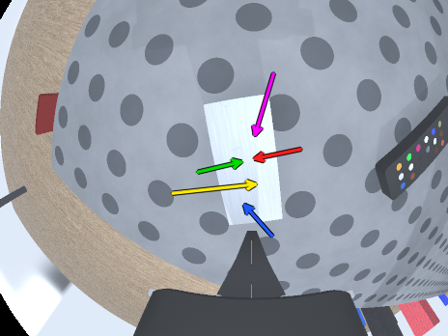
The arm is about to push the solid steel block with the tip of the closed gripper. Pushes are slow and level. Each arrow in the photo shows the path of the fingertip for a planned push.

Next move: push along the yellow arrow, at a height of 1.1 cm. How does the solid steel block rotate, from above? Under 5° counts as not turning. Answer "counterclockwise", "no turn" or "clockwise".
counterclockwise
